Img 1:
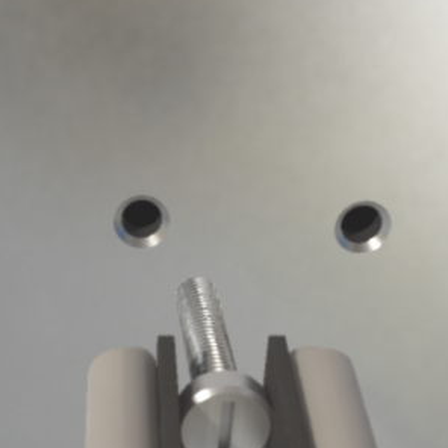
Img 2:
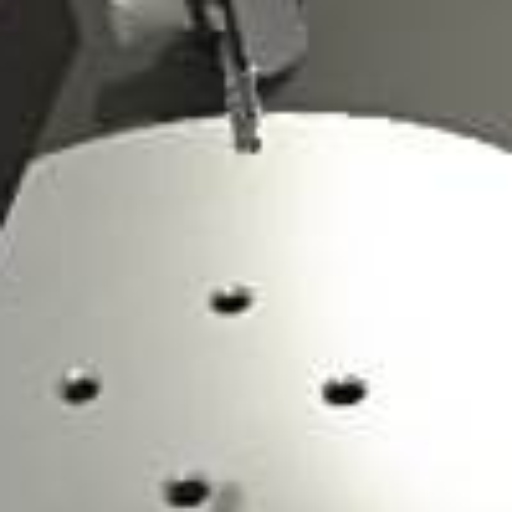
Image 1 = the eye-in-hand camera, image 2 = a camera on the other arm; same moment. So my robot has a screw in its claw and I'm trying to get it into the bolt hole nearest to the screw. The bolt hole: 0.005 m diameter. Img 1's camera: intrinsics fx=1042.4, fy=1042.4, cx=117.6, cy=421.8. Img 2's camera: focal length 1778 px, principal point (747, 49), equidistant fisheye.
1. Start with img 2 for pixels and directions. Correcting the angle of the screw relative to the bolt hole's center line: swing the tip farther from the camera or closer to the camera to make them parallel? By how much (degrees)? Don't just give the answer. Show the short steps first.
If it were straight, the screw would be seen about 55° from end-on
It's seen about 54° from end-on
Its tail end leans 55 - 54 = 1° closer to the camera, so its tip points farther from the camera
Answer: closer, 1°
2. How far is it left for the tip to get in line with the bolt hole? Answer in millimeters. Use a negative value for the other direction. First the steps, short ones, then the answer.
Tip at (247, 148), bolt hole at (230, 299)
Gap along the axis ≈ 26.7 mm
Pushed straight in, it lands at (272, 300)
Its miss has a component of 40.9 px right
Scale that way ≈ 6.91 px/mm
Offset = 40.9 / 6.91 = 5.9 mm
Answer: +5.9
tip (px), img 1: (195, 294)
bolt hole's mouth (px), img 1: (141, 222)
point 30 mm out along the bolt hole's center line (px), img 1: (147, 349)
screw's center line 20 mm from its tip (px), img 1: (220, 405)
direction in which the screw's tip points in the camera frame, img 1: [-0.03, -0.54, 0.84]
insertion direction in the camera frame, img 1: [0.00, -0.56, 0.83]
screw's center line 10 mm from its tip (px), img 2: (241, 86)
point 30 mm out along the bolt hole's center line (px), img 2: (200, 128)
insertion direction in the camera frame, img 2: [-0.03, 0.84, 0.54]
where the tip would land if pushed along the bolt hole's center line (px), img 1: (181, 189)
